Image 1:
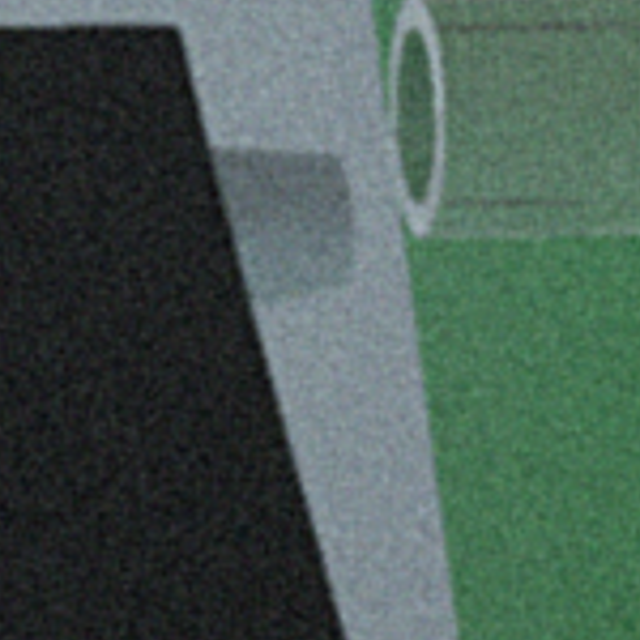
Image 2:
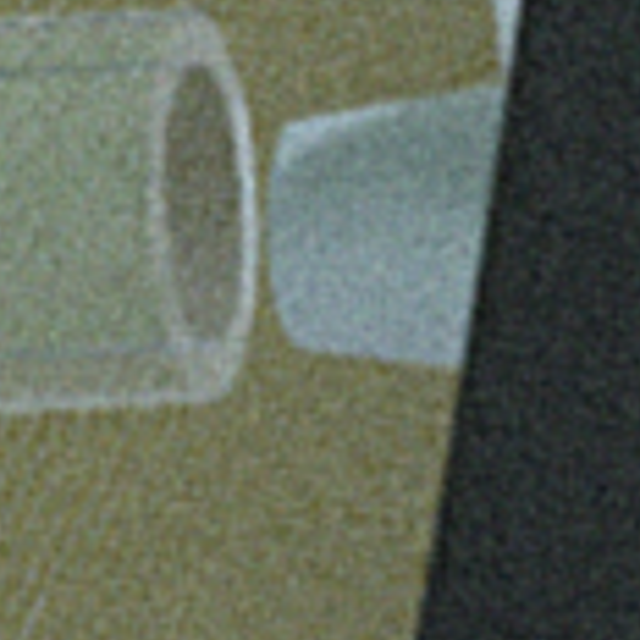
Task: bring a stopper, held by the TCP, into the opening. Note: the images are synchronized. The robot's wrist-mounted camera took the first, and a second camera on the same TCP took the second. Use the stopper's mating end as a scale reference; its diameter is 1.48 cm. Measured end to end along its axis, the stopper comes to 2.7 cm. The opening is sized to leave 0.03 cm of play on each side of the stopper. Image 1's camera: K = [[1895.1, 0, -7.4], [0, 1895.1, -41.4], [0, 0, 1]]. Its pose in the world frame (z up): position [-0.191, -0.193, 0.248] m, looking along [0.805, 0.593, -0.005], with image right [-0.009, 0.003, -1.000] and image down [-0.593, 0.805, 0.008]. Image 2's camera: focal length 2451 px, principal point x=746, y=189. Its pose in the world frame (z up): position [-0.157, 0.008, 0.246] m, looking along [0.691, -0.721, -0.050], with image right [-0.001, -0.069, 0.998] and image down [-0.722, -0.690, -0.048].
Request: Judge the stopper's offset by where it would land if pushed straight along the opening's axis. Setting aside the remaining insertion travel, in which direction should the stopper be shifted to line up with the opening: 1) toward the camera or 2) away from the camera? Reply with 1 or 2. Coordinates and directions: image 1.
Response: 2
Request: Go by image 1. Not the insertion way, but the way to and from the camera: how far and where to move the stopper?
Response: 2 mm farther from the camera
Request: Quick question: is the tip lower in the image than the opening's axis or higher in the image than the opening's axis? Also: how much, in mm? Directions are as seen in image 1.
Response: 9 mm lower
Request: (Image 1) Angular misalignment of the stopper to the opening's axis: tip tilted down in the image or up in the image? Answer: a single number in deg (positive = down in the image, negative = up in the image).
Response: -3
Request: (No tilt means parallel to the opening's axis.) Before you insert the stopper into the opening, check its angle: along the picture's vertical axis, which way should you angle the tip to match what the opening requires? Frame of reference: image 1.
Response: Down
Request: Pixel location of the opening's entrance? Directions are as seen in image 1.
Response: x=415, y=115
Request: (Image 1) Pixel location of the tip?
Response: x=339, y=220
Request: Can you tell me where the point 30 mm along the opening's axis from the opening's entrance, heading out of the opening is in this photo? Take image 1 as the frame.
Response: x=68, y=117
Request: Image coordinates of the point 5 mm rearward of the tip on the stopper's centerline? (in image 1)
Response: x=281, y=223
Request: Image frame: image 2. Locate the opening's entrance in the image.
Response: x=205, y=205
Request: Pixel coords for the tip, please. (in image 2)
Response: x=301, y=234
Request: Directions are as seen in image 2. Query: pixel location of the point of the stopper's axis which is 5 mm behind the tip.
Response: x=400, y=231
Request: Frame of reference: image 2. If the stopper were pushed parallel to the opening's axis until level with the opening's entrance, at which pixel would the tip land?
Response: x=159, y=241
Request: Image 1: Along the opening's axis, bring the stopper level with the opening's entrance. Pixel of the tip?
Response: x=423, y=219
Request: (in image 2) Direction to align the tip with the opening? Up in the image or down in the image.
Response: up
